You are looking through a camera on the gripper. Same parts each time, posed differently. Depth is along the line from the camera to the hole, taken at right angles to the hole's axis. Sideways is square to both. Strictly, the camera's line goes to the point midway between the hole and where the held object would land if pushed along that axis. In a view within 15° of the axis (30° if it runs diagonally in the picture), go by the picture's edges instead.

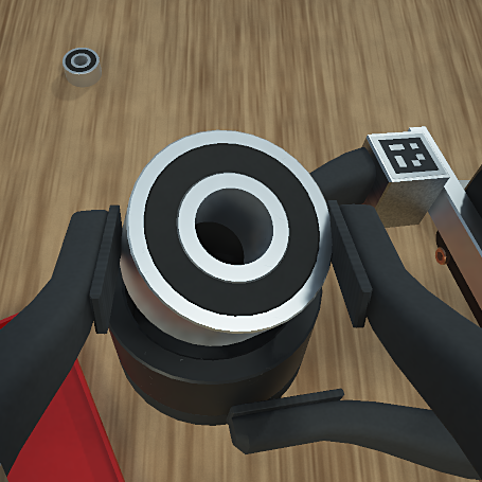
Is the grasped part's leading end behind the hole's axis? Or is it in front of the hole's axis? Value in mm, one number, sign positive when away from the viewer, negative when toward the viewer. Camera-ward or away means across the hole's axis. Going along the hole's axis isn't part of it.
0

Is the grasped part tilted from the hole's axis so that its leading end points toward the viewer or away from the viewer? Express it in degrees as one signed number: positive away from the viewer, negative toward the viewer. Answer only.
18
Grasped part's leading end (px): (210, 254)
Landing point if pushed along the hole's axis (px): (210, 276)
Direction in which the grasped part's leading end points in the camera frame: [-0.22, 0.28, 0.93]

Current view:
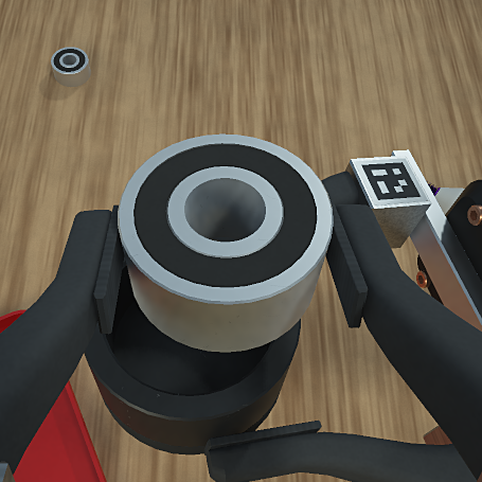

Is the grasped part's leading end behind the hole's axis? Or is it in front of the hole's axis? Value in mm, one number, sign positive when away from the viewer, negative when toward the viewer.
3

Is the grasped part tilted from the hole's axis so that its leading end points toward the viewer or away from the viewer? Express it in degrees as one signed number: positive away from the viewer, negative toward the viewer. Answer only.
0
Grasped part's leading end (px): (223, 265)
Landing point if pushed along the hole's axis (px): (220, 297)
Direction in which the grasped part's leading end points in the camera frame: [0.01, 0.57, 0.82]

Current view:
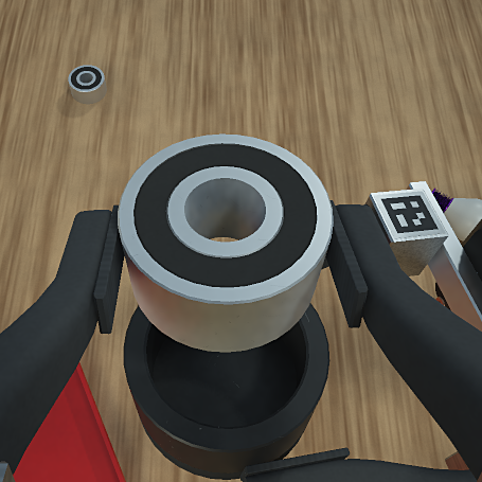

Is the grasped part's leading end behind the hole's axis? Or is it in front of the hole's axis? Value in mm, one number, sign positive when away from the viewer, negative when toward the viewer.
5

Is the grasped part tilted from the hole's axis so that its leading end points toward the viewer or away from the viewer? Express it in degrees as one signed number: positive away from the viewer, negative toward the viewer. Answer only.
0
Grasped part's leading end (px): (223, 265)
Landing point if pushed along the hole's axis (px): (221, 325)
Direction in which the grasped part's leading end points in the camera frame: [0.01, 0.57, 0.82]

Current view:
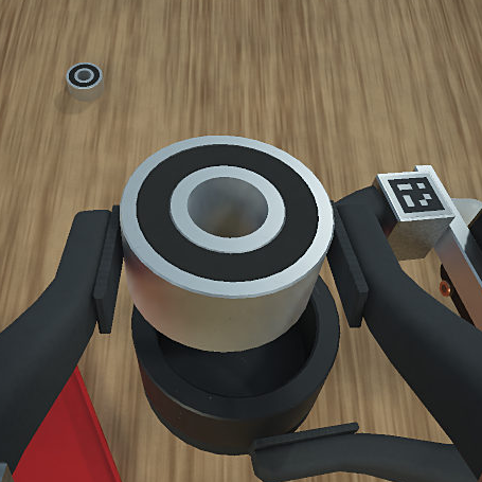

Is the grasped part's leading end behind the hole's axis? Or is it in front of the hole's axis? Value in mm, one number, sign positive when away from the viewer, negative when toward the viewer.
-1

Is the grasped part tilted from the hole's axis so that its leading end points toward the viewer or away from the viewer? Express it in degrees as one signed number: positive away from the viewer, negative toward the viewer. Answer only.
-2
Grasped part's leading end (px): (219, 267)
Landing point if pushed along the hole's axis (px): (216, 317)
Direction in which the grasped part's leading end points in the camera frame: [-0.06, 0.61, 0.79]

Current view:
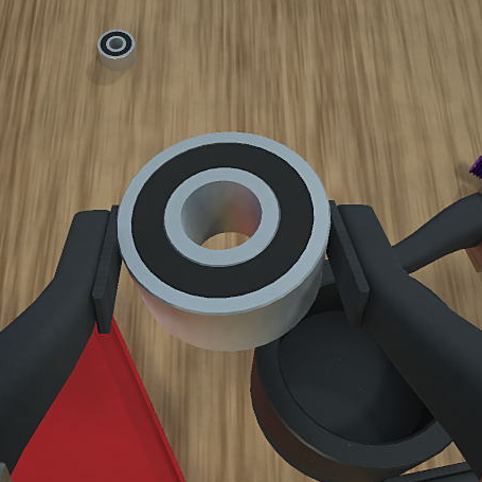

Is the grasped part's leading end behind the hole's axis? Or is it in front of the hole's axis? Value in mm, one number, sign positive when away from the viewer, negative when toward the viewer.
1

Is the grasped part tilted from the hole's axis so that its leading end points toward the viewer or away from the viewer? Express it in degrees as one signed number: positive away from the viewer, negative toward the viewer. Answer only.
3
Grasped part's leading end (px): (228, 262)
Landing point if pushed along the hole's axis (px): (227, 305)
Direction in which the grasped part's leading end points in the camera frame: [0.11, 0.48, 0.87]
